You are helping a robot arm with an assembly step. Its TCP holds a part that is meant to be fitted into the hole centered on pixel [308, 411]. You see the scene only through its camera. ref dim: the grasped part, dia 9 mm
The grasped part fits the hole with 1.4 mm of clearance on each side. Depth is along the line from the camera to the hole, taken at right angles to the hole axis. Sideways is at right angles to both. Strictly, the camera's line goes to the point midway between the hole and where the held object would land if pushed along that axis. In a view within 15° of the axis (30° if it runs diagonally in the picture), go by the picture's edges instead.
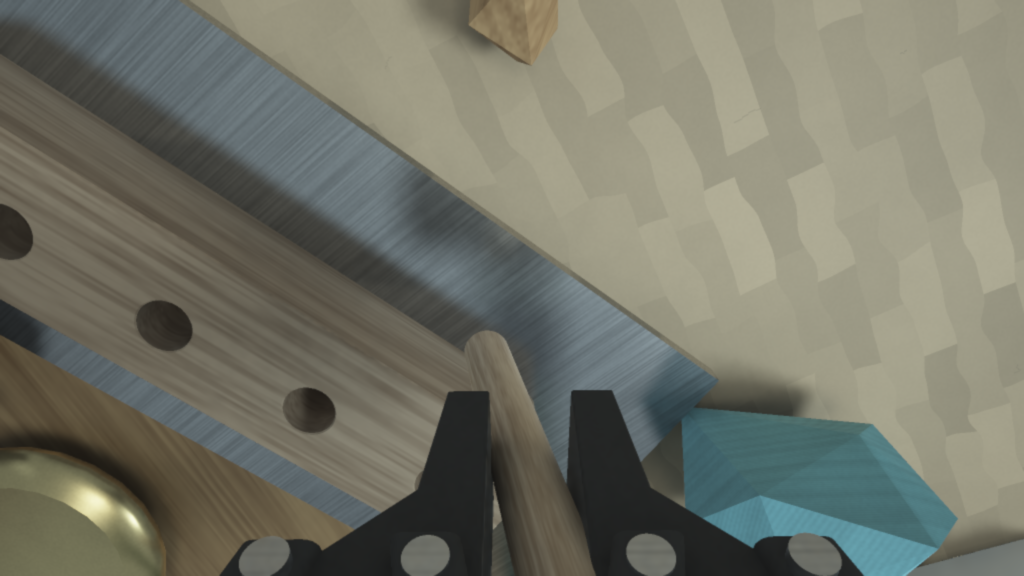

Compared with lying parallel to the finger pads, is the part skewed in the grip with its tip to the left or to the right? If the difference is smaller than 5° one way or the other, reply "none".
left

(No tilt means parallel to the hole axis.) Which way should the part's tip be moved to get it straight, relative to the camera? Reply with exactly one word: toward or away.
toward

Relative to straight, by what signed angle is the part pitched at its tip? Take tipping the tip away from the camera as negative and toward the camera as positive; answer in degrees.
-8°

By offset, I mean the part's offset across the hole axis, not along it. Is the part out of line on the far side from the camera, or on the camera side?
On the camera side, 32 mm.

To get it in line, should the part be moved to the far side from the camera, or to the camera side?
To the far side from the camera, 32 mm.

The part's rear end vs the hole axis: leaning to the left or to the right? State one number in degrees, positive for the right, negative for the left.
7

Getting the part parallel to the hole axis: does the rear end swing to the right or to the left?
left
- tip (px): (486, 351)
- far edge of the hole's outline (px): (302, 432)
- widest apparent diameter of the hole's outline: 54 px
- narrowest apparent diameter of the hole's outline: 44 px
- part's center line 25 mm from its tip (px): (504, 407)
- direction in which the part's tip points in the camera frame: [-0.15, -0.28, 0.95]
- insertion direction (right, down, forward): [0.01, -0.36, 0.93]
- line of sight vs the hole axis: 36°

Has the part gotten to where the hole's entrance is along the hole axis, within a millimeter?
no
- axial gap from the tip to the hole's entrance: 7 mm
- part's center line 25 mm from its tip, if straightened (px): (480, 419)
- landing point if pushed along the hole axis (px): (487, 336)
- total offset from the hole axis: 45 mm
